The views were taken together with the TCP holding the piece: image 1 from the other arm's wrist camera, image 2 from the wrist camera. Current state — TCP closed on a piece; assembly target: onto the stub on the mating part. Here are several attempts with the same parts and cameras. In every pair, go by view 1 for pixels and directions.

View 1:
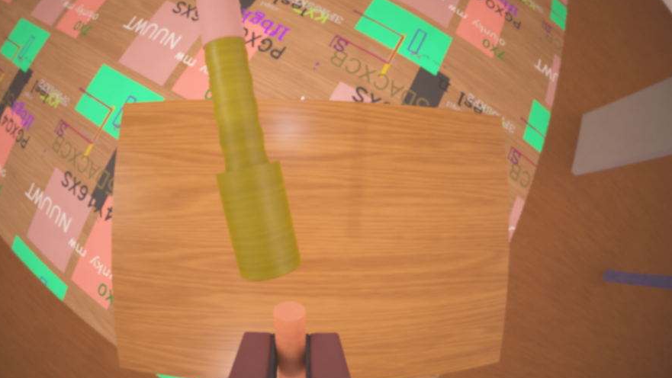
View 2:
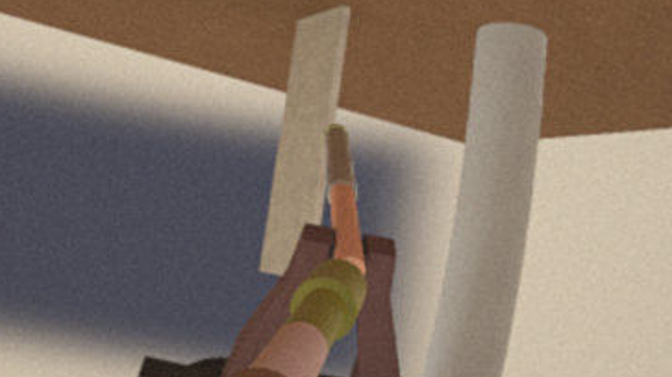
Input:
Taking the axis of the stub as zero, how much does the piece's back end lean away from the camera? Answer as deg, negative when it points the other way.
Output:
12
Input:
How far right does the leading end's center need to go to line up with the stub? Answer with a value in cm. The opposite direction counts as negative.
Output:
0.39
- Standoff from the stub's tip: 1.27 cm

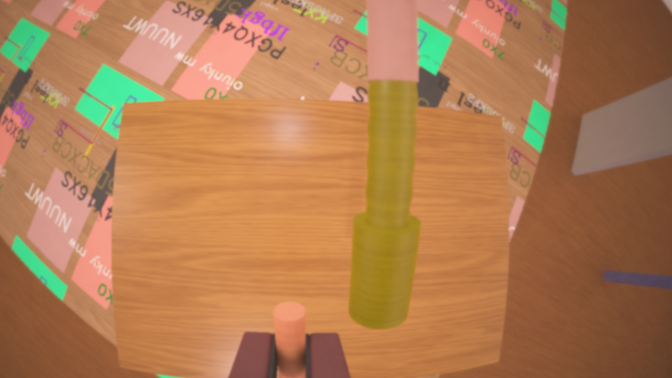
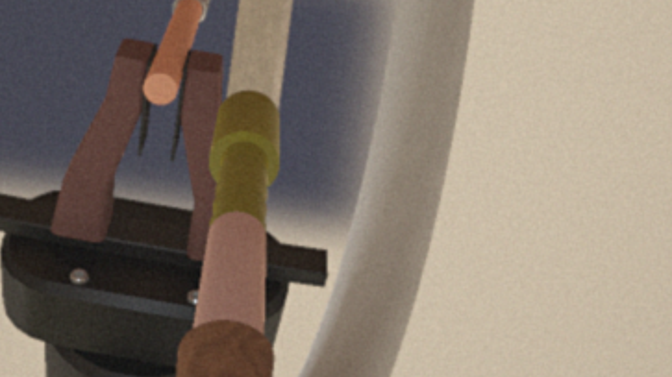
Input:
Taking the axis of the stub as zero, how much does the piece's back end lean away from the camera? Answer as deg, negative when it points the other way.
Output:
2
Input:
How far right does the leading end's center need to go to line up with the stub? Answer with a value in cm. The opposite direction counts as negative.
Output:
-2.22
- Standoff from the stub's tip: 0.16 cm

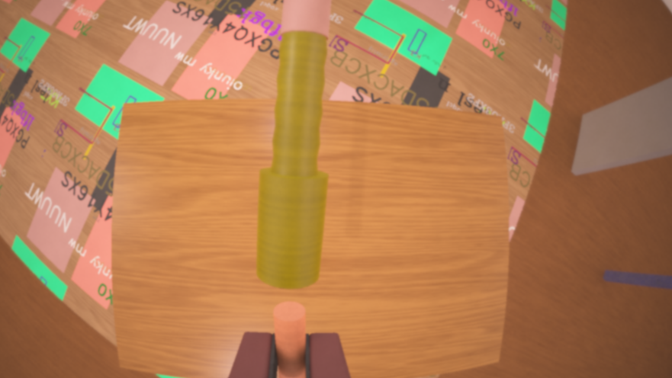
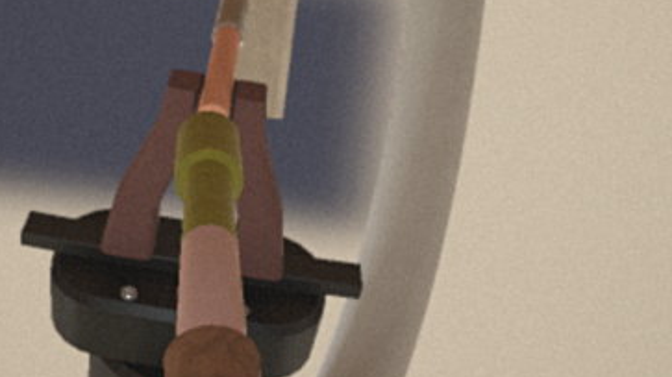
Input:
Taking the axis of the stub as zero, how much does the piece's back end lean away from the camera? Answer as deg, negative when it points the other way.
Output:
6
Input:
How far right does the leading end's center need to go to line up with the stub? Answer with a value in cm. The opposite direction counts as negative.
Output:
0.00
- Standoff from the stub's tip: 1.14 cm

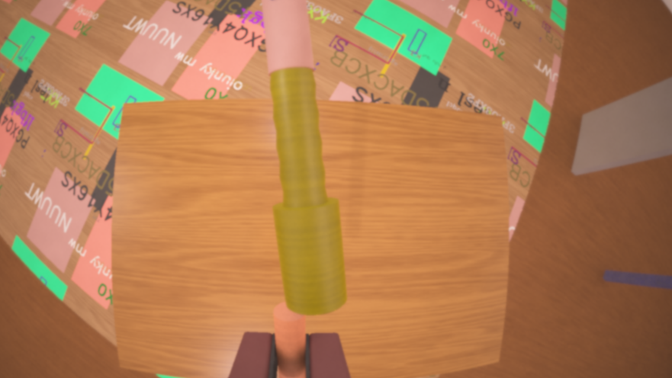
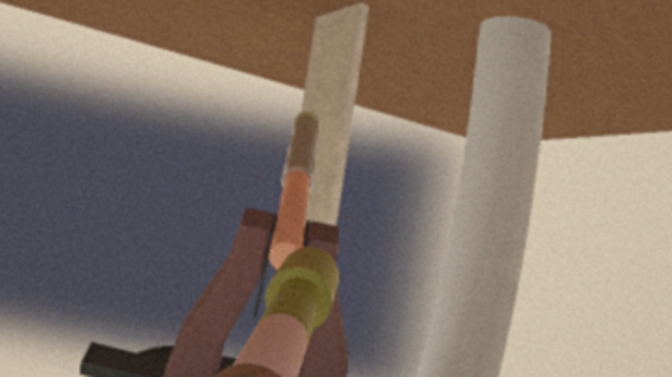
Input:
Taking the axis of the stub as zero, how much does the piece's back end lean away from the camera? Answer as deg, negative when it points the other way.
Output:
11
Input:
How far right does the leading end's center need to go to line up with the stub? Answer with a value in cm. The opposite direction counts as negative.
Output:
-0.68
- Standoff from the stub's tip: 0.45 cm

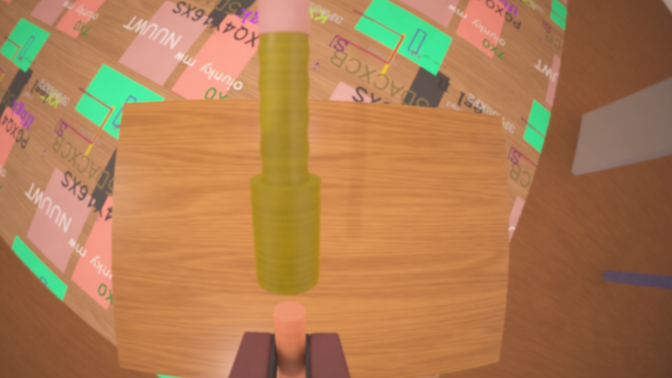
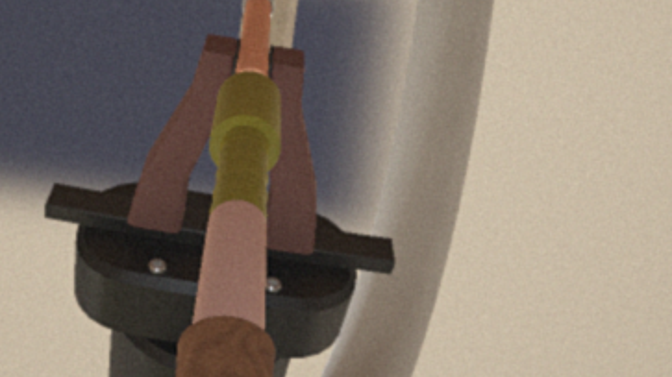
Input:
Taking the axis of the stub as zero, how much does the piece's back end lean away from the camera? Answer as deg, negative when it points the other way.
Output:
0
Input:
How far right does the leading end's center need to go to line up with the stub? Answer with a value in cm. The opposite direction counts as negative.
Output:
0.00
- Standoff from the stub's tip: 1.04 cm

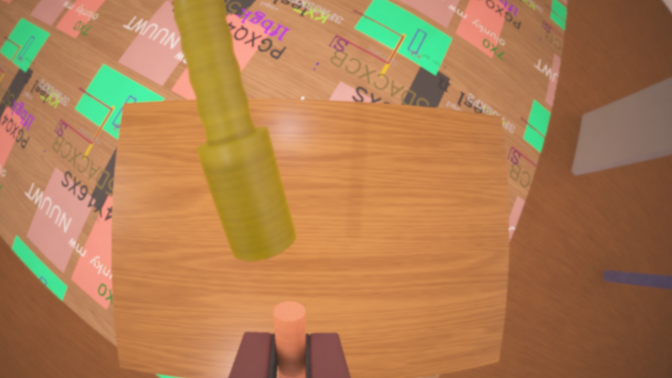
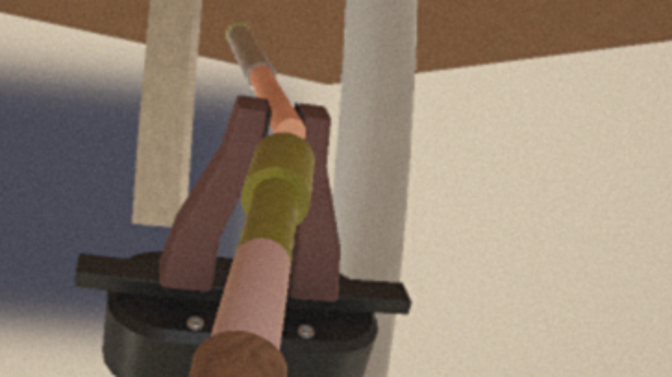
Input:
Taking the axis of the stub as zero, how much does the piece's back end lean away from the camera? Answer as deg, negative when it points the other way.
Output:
-1
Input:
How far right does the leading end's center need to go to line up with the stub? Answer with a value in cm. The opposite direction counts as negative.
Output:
0.51
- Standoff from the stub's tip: 2.04 cm
